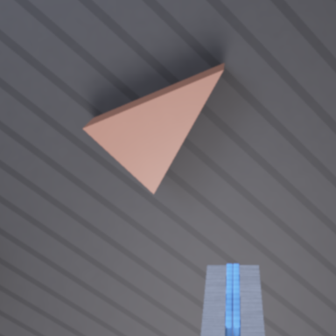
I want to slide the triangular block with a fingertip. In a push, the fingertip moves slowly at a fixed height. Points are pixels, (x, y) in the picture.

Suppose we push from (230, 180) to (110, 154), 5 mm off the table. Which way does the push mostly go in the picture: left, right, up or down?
left

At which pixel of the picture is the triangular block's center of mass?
(154, 128)

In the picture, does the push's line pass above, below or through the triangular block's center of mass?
Below it

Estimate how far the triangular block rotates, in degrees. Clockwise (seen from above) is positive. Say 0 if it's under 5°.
50
